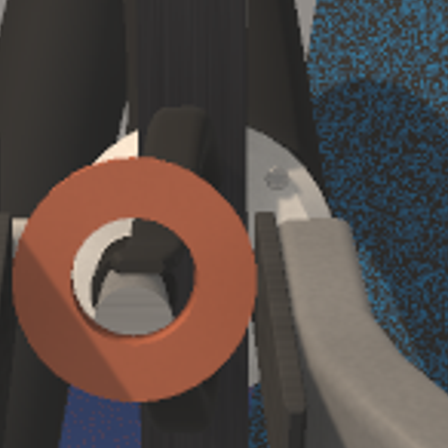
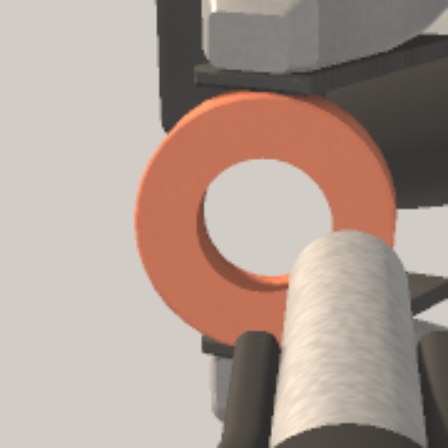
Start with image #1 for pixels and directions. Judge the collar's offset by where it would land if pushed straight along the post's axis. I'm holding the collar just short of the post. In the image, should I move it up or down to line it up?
down
